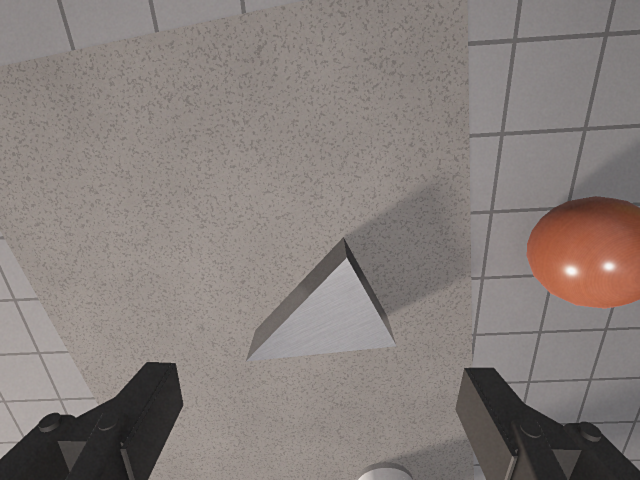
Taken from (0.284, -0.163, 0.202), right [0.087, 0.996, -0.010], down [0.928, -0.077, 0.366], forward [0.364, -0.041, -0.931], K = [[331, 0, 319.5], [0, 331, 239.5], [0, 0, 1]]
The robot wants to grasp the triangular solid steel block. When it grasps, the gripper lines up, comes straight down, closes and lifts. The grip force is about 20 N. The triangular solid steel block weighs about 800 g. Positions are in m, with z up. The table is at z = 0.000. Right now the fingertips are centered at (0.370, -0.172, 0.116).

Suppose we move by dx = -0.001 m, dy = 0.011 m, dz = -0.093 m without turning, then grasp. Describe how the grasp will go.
It slips out of the fingers as they lift.
